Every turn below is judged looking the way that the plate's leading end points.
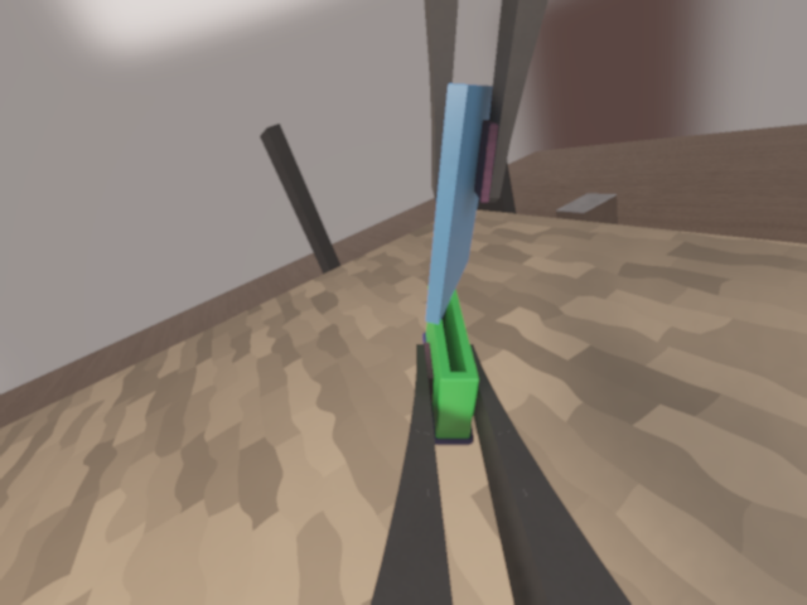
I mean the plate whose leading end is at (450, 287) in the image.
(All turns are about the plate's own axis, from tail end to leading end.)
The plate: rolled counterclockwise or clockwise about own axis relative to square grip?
Clockwise
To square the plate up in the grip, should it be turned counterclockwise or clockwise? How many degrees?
Counterclockwise, 20°
